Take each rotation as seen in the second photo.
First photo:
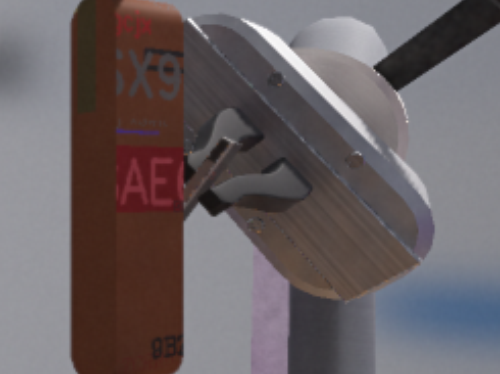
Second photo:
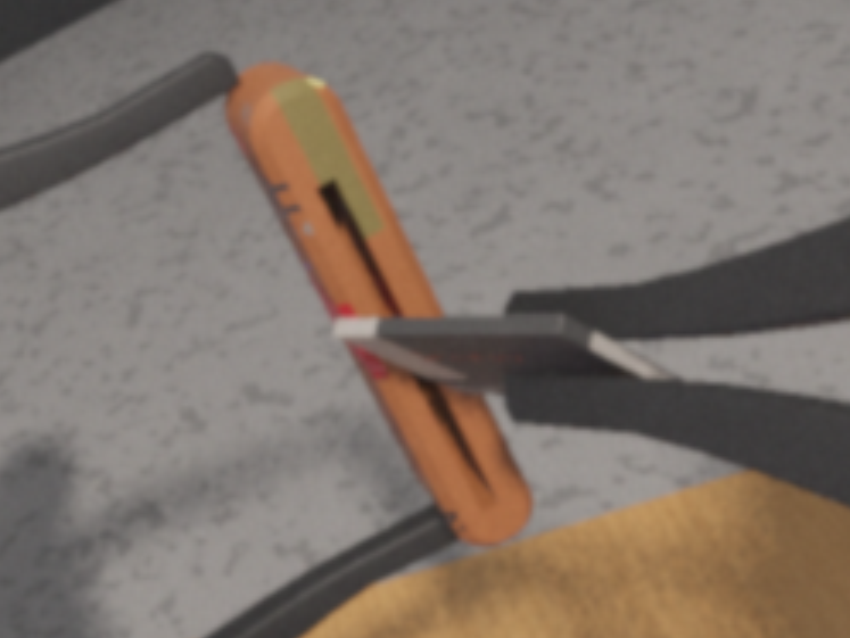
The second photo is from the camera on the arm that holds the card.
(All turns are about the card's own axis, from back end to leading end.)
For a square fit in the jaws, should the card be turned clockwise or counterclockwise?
counterclockwise

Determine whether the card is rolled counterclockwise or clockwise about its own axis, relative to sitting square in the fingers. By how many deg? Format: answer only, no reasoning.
clockwise, 17°
